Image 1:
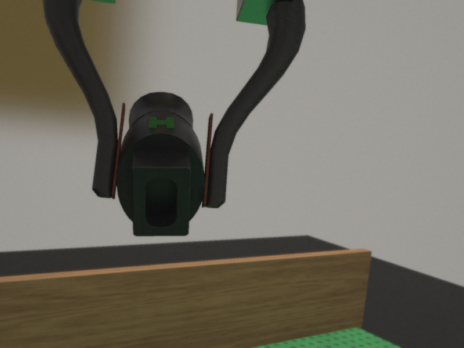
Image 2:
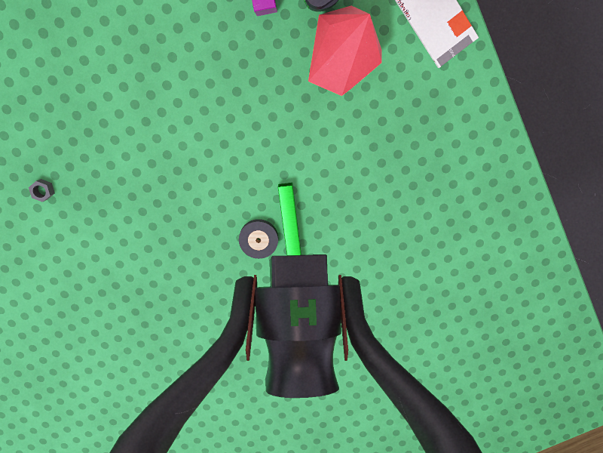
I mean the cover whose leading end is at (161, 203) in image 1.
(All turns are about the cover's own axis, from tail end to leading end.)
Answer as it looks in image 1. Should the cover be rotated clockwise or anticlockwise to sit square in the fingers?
Clockwise

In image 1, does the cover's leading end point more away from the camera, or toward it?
Toward

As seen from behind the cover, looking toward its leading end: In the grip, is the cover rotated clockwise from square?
Yes
